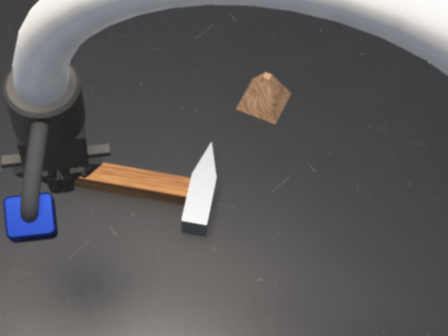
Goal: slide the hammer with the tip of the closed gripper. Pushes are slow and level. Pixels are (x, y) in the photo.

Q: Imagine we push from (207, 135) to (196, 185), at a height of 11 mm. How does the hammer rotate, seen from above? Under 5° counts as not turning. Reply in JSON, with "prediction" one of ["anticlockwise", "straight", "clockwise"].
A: {"prediction": "clockwise"}
